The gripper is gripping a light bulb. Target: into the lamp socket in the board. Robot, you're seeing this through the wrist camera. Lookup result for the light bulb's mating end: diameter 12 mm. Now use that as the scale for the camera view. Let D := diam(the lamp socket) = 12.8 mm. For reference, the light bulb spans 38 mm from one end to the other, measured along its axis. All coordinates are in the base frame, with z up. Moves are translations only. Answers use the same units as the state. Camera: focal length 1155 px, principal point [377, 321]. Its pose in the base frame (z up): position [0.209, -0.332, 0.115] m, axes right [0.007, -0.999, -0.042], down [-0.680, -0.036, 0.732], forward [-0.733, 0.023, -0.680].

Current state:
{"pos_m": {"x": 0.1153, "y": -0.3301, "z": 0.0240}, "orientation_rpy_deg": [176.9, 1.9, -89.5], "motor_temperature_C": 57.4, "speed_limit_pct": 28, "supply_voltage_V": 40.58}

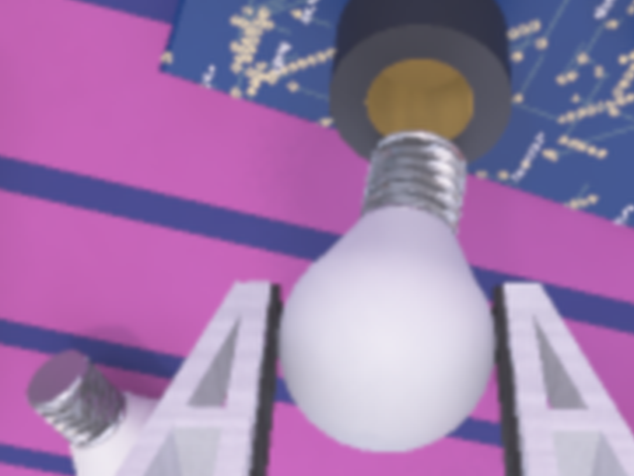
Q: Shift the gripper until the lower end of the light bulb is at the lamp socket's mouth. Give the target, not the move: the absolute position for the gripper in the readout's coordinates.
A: {"x": 0.1220, "y": -0.3298, "z": 0.0217}
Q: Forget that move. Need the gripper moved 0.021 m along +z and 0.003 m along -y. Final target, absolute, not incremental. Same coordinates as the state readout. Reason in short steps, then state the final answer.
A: Now at {"x": 0.1153, "y": -0.3301, "z": 0.0240}
Move by {"x": 0.0000, "y": -0.0030, "z": 0.0210}
x: 0.1153 + 0.0000 = 0.1153
y: -0.3301 - 0.0030 = -0.3331
z: 0.0240 + 0.0210 = 0.0450
Answer: {"x": 0.1153, "y": -0.3331, "z": 0.0450}
